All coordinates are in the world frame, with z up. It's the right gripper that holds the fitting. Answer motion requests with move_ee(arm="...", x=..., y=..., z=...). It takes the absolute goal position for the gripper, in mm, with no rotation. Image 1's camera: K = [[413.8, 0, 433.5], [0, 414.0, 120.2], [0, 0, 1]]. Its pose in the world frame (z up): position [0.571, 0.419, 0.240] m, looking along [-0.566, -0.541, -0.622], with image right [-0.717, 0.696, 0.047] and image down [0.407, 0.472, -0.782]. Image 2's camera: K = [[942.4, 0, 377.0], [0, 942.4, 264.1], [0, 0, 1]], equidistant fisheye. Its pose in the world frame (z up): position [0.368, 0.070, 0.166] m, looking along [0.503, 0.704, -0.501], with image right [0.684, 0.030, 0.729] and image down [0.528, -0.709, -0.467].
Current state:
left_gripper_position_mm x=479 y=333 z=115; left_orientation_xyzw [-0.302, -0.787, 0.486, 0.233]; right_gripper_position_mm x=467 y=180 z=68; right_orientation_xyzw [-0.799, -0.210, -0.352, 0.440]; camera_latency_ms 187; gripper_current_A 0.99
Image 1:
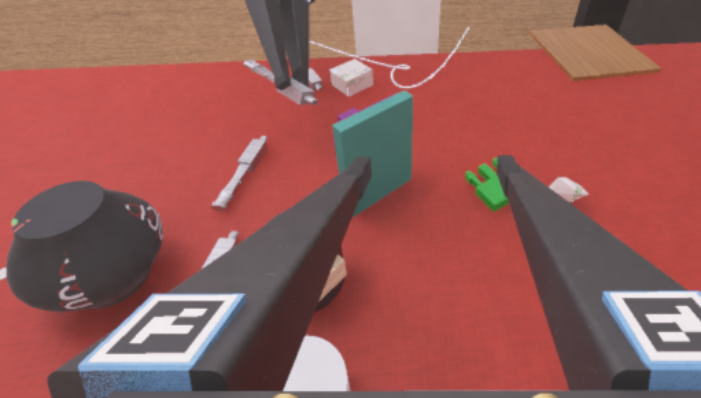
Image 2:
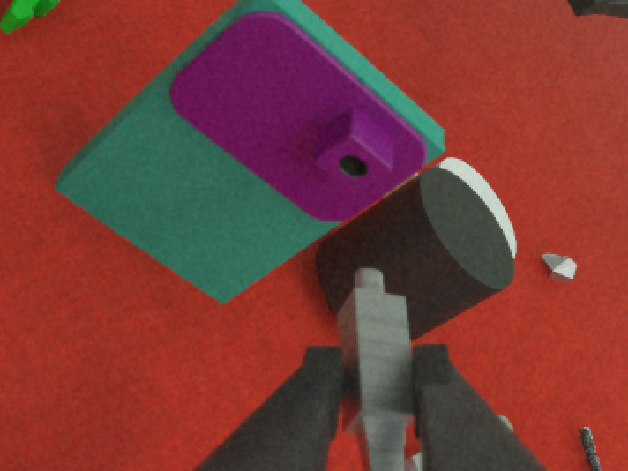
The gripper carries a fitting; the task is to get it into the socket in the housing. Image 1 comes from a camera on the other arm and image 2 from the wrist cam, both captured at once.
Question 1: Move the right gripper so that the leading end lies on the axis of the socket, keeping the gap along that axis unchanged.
move_ee(arm="right", x=461, y=180, z=68)
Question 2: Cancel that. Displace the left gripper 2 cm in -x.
move_ee(arm="left", x=459, y=333, z=115)
